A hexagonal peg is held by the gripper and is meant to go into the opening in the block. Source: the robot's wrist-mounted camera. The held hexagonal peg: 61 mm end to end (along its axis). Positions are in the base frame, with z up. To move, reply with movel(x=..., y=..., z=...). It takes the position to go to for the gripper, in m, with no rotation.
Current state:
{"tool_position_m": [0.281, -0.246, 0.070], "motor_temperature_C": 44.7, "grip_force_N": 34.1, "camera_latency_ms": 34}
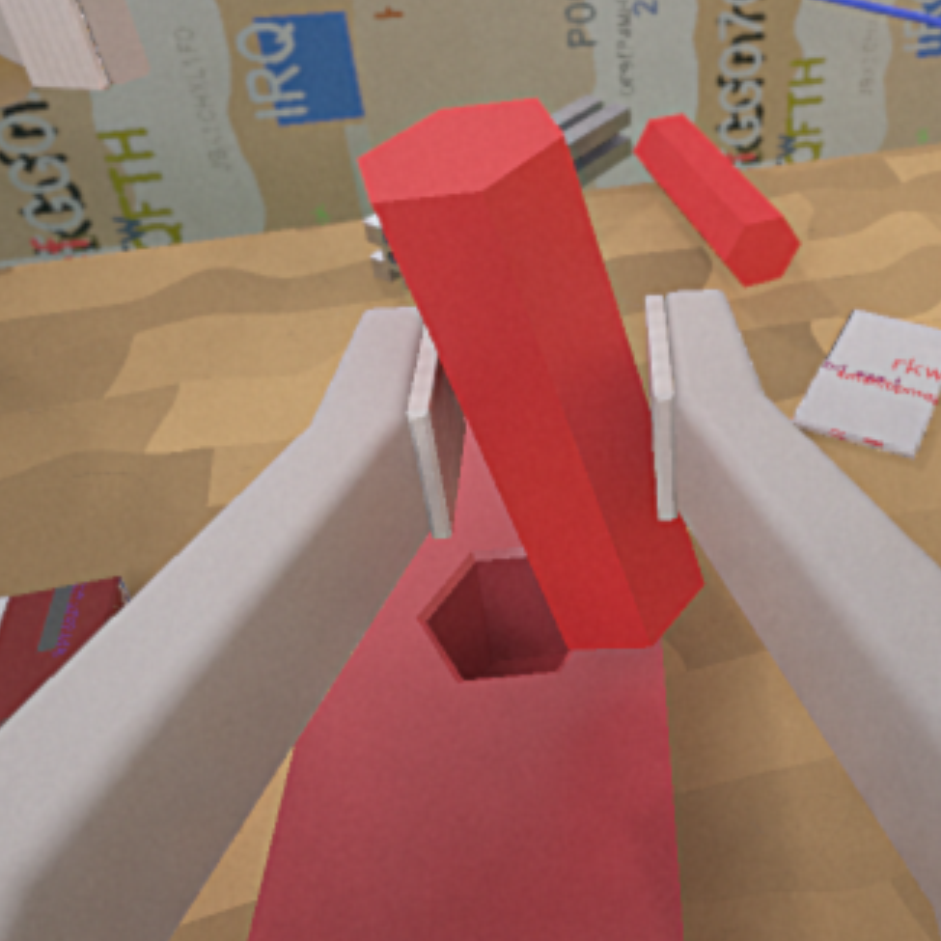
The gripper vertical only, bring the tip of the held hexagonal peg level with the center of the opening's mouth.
movel(x=0.281, y=-0.246, z=0.055)

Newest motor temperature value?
44.7 C
